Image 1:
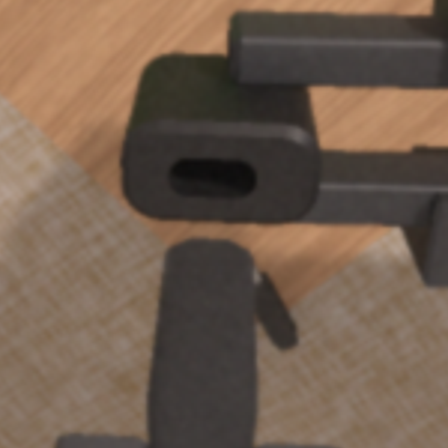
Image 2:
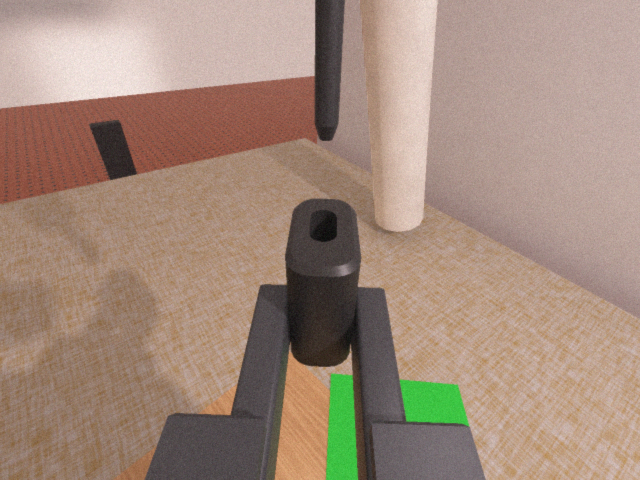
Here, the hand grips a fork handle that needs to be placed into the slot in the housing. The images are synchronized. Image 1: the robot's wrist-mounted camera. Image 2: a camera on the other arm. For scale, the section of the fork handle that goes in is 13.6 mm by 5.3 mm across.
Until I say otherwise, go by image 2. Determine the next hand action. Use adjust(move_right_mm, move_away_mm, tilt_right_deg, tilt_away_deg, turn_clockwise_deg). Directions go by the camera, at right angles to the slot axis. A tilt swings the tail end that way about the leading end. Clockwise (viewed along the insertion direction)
adjust(0.0, 0.0, 0, 0, 0)
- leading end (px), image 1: (209, 247)
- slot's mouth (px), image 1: (212, 178)
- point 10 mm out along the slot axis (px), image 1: (211, 203)
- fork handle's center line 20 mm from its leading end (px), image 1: (206, 316)
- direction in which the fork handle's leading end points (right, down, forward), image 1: [0.05, -0.52, 0.85]
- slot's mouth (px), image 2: (323, 224)
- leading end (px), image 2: (326, 135)
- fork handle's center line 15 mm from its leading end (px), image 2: (328, 63)
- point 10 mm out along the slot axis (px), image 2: (324, 193)
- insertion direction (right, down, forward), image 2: [-0.02, 0.80, 0.60]
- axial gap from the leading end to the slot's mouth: 26 mm
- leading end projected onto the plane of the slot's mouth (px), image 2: (323, 224)
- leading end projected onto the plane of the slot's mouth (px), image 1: (212, 178)

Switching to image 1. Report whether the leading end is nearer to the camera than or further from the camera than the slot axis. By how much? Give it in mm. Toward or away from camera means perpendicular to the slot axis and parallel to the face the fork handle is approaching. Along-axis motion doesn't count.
0 mm
